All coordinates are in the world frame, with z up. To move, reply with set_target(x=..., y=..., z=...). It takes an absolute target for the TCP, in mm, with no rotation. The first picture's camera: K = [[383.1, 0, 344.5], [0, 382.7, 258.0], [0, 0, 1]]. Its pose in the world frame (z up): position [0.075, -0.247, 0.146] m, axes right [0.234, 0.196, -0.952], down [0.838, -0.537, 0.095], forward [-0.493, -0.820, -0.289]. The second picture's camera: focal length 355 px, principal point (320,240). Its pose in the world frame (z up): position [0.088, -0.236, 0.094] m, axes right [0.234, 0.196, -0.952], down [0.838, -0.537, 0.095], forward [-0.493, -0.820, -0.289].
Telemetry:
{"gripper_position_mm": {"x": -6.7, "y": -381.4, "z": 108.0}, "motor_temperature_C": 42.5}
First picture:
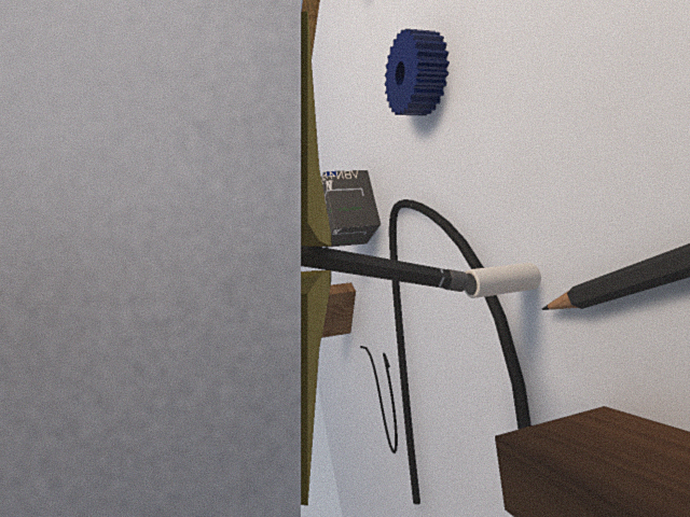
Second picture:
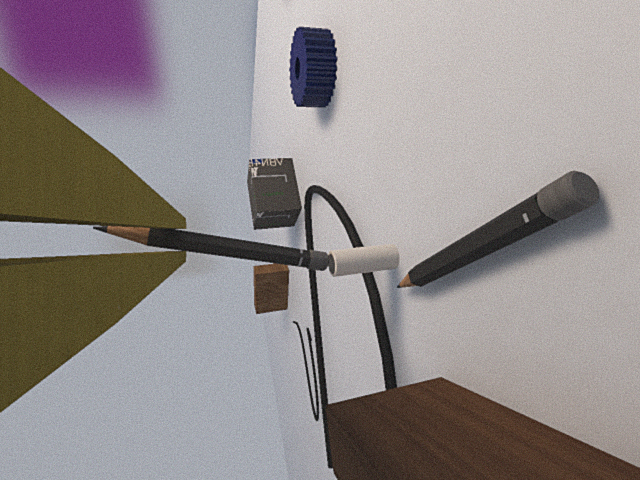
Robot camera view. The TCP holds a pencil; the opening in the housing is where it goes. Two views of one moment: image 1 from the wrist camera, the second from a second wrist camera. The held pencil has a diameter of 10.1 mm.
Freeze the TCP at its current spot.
set_target(x=-6.7, y=-381.4, z=108.0)
